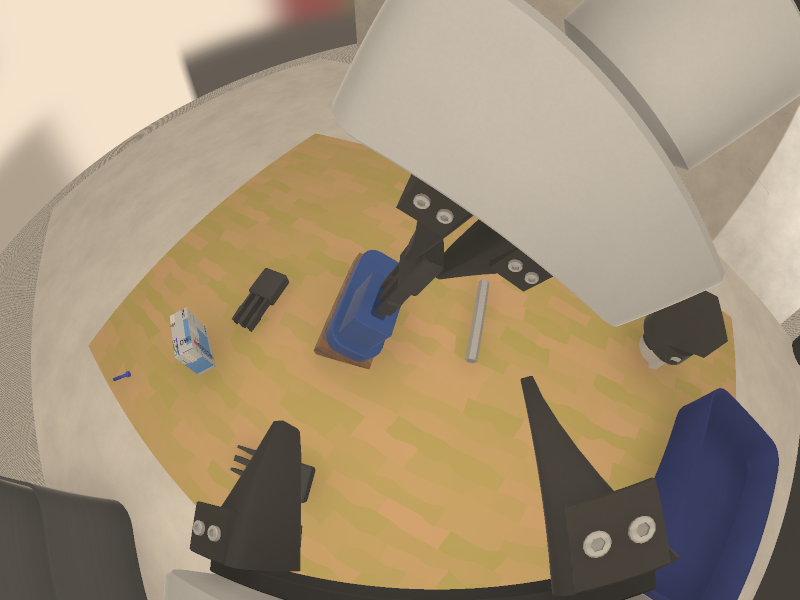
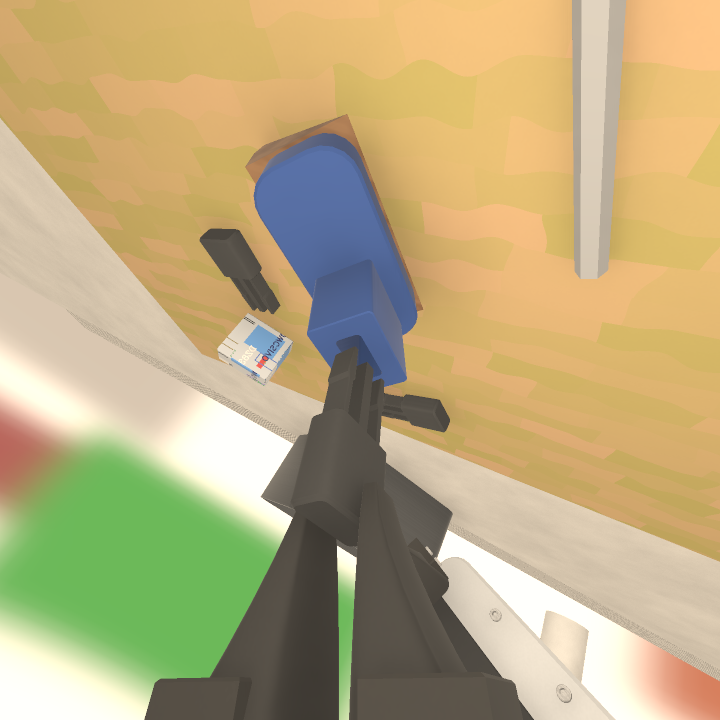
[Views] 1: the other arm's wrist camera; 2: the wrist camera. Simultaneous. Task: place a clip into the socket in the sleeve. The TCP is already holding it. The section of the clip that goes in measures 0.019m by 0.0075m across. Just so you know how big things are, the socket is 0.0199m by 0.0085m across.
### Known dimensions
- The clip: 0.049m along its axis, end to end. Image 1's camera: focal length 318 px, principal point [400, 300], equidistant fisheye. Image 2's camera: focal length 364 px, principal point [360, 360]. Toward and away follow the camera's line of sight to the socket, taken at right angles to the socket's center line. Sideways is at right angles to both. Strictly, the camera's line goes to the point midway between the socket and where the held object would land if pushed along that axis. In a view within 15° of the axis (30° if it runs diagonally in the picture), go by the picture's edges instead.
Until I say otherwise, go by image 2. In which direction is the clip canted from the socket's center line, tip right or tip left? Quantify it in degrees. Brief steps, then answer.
Tip at [360, 368]
30 mm back along its center line: [348, 449]
If it were straight, that would be at [359, 454]
The difference has a component of 10.9 px left
At about 3.92 px/mm, that's 10.9 / 3.92 = 2.8 mm
Its rear end leans asin(2.8 / 30) = 5° that way, so its tip points right
So: right, 5°

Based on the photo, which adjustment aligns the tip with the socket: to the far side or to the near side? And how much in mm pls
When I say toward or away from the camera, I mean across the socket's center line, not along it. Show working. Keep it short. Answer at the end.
Image 2: tip at [360, 368], socket at [359, 358]
Image 1: tip at [385, 300], socket at [382, 302]
Let g be the gap along the axis, d the offset away from image 2's camera, and s the offset to the right in image 2
s ≈ 0.2 mm
In image 2 it looks 3.1 mm out along the axis: 0.71 g + 0.7 d = 3.1
In image 1 it looks 2.1 mm out along the axis: 0.56 g - 0.83 d + 0.02 s = 2.1
Solving: g = 4.1 mm, d = 0.3 mm
So: near side, 0.3 mm

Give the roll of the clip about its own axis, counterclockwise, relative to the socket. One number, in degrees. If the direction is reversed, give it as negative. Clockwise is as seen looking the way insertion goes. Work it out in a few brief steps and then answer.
Across its tip, its midline runs from [350, 372] to [370, 364]
Matched to the socket, that would run from [349, 371] to [371, 366]
So it's rolled about 10° counterclockwise
So: 10

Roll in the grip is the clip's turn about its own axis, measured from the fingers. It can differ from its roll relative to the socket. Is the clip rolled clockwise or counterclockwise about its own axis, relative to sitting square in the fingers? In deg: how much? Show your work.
Across its tip, its midline runs from [350, 372] to [370, 364]
Square in the fingers, that would run from [349, 371] to [371, 366]
So it's rolled about 10° counterclockwise
So: counterclockwise, 10°
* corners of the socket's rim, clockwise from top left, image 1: [381, 284], [394, 291], [383, 321], [369, 314]
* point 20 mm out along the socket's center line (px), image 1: [399, 287]
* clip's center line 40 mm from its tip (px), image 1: [423, 257]
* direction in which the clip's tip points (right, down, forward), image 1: [-0.44, 0.47, 0.76]
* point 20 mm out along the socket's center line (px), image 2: [359, 409]
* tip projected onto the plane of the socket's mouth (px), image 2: [360, 359]
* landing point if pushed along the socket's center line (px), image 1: [382, 303]
